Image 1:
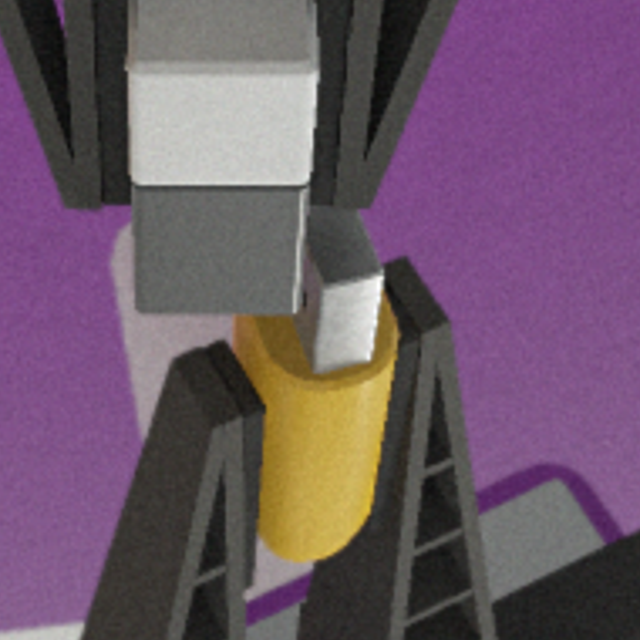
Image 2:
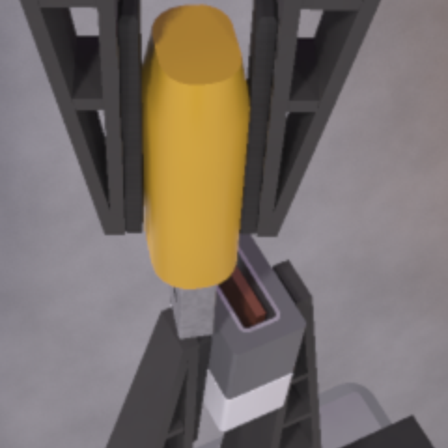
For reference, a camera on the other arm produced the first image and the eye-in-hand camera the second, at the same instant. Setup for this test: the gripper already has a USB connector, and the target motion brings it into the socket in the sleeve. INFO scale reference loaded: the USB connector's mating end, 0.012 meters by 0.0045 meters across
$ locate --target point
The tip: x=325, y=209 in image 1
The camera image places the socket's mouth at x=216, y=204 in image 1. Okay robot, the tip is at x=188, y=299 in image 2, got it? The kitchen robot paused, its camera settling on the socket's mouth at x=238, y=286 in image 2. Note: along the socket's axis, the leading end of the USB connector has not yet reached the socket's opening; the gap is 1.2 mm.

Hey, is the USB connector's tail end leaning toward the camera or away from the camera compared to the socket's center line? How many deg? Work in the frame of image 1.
4 degrees away
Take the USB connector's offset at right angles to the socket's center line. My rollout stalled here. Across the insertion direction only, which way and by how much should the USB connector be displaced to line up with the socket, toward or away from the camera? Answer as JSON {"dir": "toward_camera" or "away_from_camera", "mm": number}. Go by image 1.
{"dir": "toward_camera", "mm": 1}
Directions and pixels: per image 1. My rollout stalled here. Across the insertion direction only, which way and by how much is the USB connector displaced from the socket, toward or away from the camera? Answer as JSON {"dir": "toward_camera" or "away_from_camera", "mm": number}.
{"dir": "away_from_camera", "mm": 1}
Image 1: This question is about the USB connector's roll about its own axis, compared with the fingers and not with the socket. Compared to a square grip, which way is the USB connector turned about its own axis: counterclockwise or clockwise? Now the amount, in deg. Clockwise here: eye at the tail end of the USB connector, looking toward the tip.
11 degrees counterclockwise
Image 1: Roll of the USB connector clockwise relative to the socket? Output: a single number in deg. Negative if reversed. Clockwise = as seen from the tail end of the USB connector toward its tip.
+16
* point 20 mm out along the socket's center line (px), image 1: x=212, y=368
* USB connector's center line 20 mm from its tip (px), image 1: x=311, y=355
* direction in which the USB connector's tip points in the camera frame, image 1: [0.00, -0.53, -0.85]
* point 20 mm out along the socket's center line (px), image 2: x=254, y=198
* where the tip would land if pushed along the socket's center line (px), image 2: x=187, y=304
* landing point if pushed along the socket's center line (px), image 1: x=326, y=199
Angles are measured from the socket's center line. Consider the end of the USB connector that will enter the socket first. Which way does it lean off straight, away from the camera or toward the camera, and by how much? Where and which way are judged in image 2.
Toward the camera, 3°
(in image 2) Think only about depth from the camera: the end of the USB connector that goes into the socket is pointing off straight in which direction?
Toward the camera
